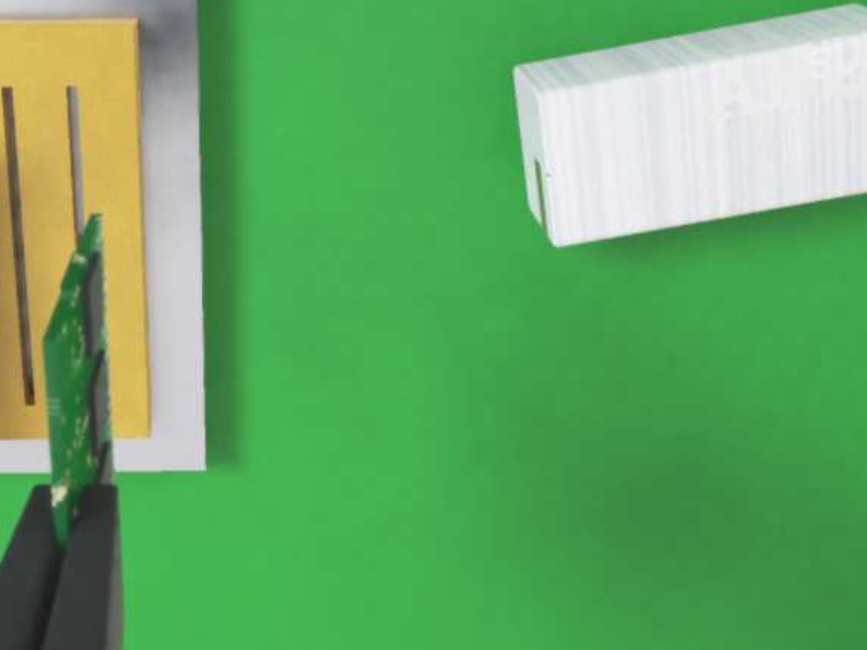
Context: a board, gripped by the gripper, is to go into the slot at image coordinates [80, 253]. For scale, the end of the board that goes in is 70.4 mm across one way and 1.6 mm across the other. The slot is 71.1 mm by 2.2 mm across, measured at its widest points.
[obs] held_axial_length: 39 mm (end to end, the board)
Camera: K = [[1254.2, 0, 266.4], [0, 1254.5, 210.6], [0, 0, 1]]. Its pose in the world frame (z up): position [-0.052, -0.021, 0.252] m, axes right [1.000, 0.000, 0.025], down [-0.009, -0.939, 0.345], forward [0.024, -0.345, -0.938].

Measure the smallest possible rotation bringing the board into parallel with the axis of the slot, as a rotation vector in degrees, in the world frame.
[0, 1, 0]
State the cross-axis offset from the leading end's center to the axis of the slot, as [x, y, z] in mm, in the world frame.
[-13.3, -3.5, 0.0]
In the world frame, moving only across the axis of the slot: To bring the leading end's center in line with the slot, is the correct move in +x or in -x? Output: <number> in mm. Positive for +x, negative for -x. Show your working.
Move right ≈ -11.9 mm, along [0.97, -0.26, 0.00]
Move away from the camera ≈ 6.9 mm, along [-0.26, -0.97, 0.00]
x: -11.9 × 0.97 + 6.9 × -0.26 = -13.3 mm
Answer: -13.3
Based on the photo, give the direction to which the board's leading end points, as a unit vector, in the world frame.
[0.03, 0.00, -1.00]
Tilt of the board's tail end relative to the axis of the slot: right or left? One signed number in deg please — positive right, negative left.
-1
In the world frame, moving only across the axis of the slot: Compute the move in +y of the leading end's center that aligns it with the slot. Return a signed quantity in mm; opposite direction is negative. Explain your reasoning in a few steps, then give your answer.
Move right ≈ -11.9 mm, along [0.97, -0.26, 0.00]
Move away from the camera ≈ 6.9 mm, along [-0.26, -0.97, 0.00]
y: -11.9 × -0.26 + 6.9 × -0.97 = -3.6 mm
Answer: -3.6
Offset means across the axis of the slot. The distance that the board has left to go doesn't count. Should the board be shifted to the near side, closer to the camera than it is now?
No
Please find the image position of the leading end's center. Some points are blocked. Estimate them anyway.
[107, 439]
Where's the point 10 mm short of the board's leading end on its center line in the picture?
[99, 477]
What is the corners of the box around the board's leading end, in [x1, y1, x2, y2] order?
[91, 222, 122, 630]
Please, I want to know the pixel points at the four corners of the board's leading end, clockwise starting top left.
[91, 222], [102, 222], [122, 630], [112, 630]
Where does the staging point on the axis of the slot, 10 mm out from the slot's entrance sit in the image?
[75, 271]
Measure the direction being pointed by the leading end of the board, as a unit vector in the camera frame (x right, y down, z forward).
[0.00, -0.35, 0.94]
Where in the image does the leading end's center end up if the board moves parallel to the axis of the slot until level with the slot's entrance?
[144, 236]
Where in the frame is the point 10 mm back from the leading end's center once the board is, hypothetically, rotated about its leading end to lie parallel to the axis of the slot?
[101, 477]
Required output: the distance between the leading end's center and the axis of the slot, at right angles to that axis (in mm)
13.8 mm
